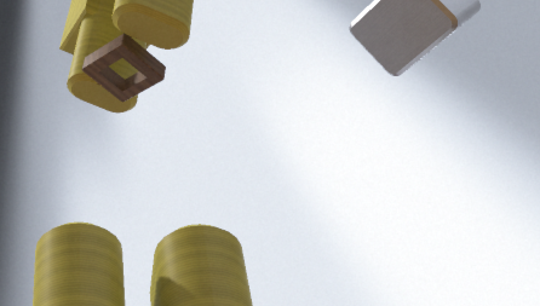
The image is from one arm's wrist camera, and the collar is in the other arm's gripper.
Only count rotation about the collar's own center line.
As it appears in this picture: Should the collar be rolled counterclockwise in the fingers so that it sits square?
yes
